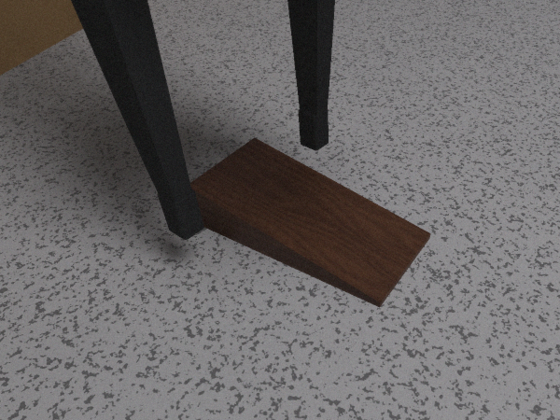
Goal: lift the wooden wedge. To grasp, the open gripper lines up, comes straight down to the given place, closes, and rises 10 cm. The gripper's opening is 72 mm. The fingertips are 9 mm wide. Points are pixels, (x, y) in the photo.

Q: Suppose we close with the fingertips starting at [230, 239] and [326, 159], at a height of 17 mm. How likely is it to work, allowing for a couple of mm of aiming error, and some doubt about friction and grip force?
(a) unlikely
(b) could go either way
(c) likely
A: b
